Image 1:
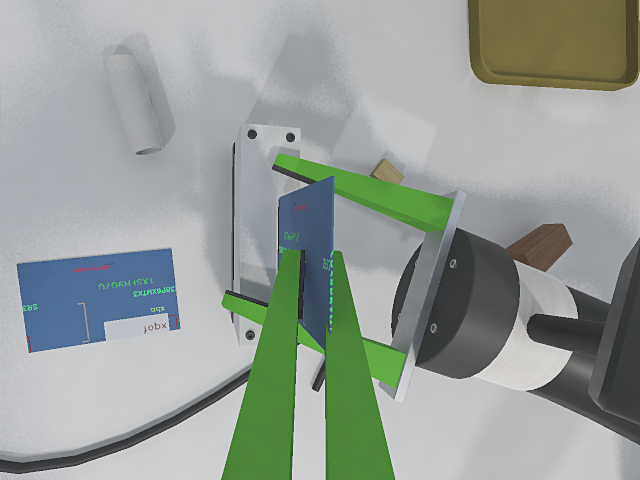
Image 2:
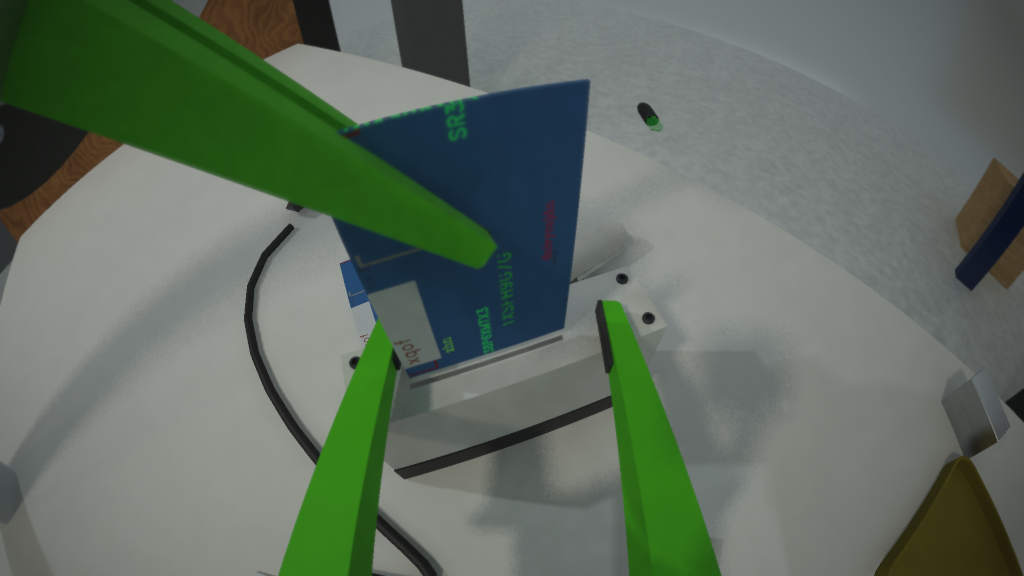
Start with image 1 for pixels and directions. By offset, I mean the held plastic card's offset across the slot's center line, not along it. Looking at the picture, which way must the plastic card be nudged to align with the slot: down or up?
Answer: Down

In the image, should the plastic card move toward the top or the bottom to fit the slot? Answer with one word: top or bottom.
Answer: bottom

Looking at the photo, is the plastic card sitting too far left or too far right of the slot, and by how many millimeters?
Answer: Too far left, 0.8 mm
